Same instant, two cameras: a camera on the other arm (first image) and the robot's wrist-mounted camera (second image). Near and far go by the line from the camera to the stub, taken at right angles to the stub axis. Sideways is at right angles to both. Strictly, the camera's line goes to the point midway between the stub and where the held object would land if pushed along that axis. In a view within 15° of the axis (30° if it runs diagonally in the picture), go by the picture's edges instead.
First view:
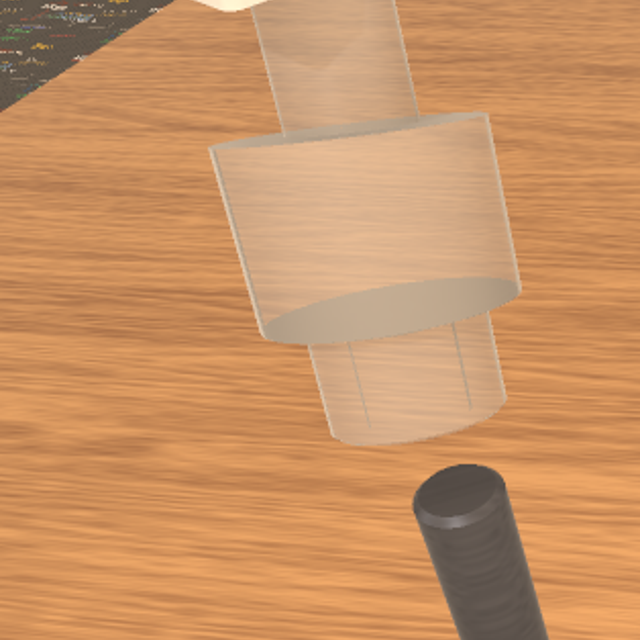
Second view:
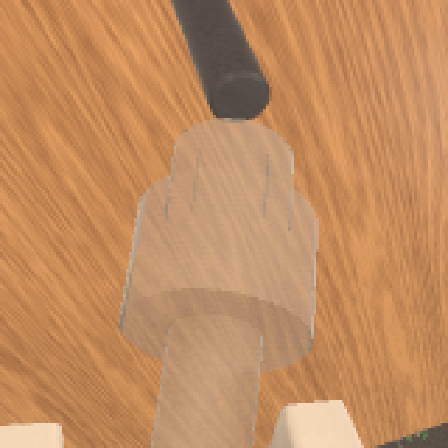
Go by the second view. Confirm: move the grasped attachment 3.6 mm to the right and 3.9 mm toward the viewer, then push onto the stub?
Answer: No. Swing the grasped attachment's rear end 19.1° to the right and 8.5° toward the viewer, pivoting on its leading end. Then make that move, and push it straight on.
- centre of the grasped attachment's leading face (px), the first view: [420, 415]
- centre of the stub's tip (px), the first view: [457, 489]
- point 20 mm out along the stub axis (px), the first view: [403, 323]
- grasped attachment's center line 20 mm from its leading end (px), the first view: [372, 210]
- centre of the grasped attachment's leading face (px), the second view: [233, 155]
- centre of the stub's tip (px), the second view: [240, 100]
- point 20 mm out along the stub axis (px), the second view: [277, 194]
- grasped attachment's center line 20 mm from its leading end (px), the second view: [221, 283]
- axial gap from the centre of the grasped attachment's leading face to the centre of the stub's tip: 6.1 mm
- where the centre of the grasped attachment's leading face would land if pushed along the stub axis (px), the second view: [224, 129]
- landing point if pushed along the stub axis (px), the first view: [436, 461]

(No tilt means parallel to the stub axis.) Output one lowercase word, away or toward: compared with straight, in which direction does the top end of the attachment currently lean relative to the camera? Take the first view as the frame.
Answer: away

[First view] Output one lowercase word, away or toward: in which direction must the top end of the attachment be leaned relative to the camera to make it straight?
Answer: toward
